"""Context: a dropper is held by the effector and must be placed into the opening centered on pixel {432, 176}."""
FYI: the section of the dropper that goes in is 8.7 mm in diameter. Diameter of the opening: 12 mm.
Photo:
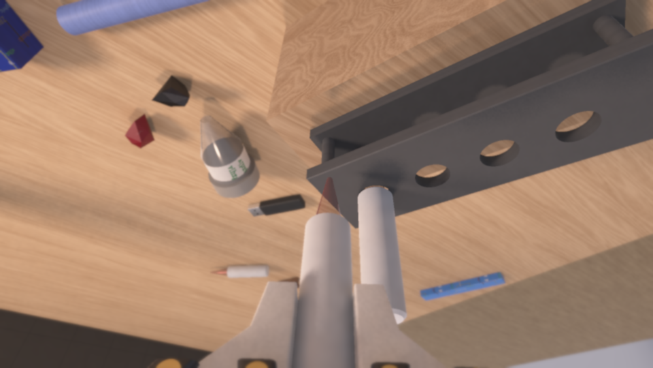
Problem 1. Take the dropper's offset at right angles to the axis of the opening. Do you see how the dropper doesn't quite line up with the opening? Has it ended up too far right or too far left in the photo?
It's ended up too far left.
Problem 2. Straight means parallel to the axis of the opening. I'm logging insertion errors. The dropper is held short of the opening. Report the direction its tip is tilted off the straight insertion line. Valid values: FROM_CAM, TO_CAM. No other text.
FROM_CAM
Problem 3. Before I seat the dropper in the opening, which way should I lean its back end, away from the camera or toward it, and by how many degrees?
Away from the camera, by 10.2 degrees.
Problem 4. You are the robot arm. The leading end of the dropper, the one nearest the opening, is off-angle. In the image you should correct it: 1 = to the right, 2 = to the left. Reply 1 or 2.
1
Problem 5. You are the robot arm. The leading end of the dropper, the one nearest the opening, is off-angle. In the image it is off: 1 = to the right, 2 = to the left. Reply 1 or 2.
2
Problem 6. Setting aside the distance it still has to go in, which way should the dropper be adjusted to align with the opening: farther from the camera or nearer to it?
Farther
